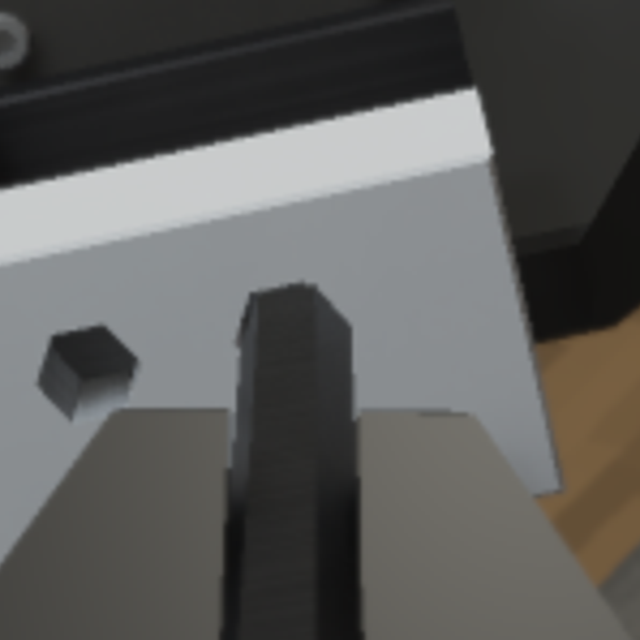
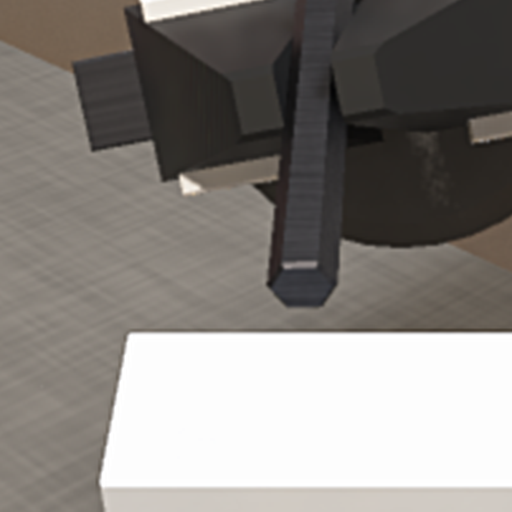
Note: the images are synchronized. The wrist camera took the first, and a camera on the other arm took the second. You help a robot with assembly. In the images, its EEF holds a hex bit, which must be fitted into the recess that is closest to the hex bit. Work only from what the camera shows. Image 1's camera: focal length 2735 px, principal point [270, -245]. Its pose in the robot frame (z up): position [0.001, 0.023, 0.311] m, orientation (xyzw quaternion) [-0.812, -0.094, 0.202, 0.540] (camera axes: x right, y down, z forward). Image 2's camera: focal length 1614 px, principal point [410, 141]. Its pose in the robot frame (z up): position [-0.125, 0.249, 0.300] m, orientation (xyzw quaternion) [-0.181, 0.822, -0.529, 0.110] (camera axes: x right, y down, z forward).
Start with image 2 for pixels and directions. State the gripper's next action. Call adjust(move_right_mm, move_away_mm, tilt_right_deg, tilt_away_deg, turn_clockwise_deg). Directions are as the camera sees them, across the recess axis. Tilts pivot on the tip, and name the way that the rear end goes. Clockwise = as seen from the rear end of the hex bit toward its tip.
adjust(1.6, 3.1, 0, 0, -2)
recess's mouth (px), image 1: [287, 331]
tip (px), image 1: [295, 333]
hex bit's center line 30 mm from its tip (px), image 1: [292, 550]
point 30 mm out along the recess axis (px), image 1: [281, 532]
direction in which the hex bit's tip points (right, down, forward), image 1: [0.01, -0.12, 0.99]
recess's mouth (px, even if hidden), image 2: [312, 401]
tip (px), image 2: [302, 287]
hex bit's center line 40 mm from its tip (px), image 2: [321, 33]
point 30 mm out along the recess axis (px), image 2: [327, 176]
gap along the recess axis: 10.4 mm
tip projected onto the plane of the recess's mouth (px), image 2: [295, 373]
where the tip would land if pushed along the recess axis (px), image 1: [296, 276]

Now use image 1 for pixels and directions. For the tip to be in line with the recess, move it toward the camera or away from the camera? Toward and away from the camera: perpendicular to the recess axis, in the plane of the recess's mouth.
away

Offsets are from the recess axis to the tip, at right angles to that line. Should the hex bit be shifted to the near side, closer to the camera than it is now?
No

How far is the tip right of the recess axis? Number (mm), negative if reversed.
0.5

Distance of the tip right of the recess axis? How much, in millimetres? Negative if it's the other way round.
0.5
